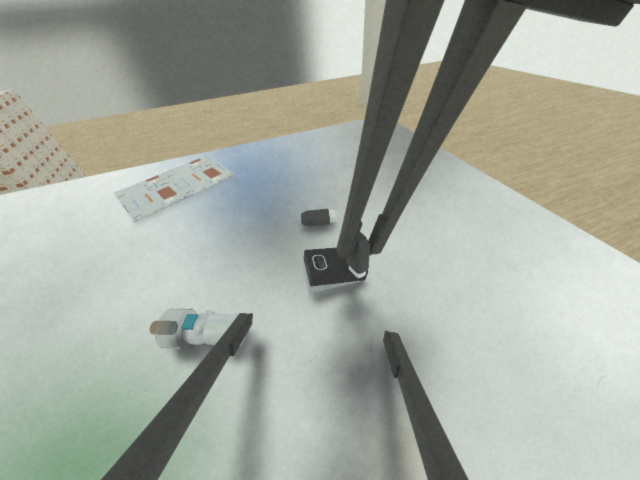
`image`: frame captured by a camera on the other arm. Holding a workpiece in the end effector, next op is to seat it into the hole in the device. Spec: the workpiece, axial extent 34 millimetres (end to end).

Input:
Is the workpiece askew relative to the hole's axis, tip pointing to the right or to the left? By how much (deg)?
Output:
Right, 12°
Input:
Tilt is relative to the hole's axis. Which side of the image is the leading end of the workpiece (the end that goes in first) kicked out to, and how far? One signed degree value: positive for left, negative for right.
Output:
-12°
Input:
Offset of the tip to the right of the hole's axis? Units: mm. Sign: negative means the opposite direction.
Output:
28
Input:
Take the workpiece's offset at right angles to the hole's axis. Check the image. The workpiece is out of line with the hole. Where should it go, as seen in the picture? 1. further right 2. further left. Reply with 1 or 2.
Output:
2
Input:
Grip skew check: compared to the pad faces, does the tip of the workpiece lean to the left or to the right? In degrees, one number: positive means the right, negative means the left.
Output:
11
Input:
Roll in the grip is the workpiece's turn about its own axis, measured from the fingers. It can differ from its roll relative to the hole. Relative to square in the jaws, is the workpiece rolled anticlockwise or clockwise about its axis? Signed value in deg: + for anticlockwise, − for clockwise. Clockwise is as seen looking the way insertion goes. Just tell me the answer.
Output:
17
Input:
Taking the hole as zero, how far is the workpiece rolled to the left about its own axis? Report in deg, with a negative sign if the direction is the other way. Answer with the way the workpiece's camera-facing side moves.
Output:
-17
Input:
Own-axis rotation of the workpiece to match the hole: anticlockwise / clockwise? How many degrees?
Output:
Clockwise, 17°
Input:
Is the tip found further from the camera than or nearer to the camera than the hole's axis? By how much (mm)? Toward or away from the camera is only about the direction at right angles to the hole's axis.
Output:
Nearer, 3 mm
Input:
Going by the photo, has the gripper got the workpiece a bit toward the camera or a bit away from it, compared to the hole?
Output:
A bit toward the camera, 3 mm.
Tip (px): (357, 271)
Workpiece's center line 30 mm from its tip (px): (357, 240)
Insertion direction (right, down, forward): [-0.13, 0.73, 0.67]
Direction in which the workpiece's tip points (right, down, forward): [0.08, 0.74, 0.66]
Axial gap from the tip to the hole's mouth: 5 mm
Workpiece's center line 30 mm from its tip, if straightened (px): (367, 240)
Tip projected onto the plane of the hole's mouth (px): (355, 275)
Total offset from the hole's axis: 28 mm
